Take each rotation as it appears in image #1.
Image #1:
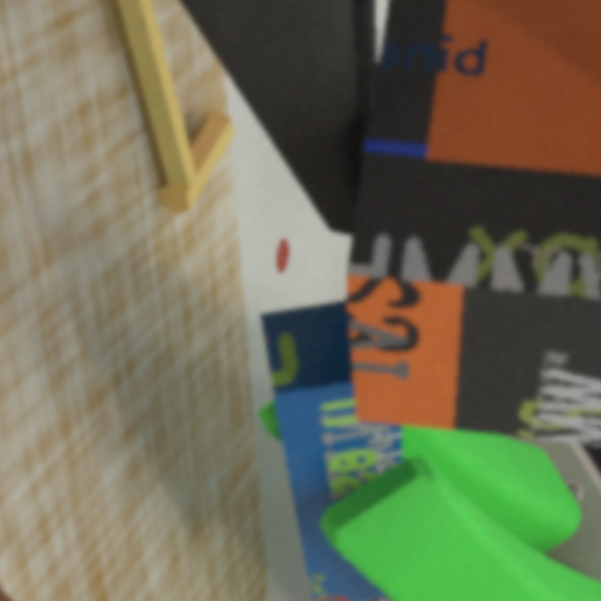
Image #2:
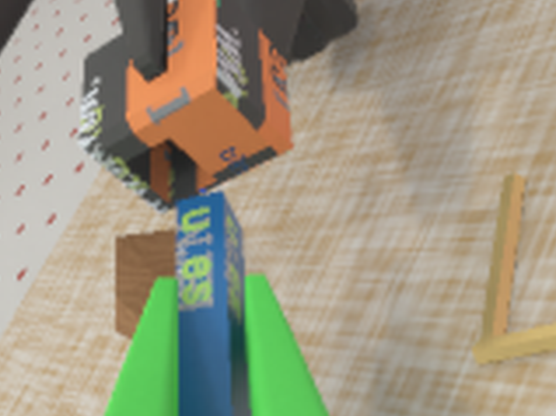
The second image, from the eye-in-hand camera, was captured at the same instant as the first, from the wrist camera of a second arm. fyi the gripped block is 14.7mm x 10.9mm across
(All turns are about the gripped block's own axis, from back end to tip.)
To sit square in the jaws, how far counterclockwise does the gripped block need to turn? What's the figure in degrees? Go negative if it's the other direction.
18
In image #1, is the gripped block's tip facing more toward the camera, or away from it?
Toward
